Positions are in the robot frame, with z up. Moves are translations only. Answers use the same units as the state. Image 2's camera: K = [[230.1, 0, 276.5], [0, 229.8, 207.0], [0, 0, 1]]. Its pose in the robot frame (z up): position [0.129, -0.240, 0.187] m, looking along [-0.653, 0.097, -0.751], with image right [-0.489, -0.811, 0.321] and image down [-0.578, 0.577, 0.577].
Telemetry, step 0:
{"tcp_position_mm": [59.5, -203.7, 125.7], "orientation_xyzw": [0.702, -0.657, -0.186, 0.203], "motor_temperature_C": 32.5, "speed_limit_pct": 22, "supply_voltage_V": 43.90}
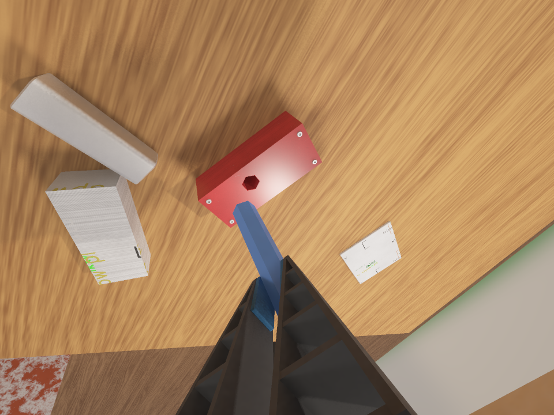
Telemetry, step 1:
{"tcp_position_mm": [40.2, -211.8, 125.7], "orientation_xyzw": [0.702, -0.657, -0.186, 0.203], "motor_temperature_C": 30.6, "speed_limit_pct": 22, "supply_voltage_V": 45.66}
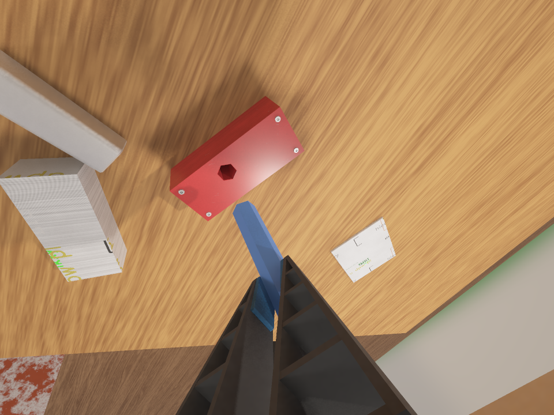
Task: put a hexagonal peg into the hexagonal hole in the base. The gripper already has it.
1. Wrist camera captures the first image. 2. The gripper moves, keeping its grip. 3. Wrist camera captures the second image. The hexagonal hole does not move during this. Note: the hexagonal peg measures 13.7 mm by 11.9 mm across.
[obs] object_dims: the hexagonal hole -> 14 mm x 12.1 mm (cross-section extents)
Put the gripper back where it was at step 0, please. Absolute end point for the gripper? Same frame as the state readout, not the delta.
[59.5, -203.7, 125.7]
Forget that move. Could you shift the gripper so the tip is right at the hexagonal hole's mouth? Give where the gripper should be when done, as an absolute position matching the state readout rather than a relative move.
[42.8, -210.6, 81.0]
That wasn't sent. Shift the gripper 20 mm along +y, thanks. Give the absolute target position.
[40.2, -191.8, 125.7]
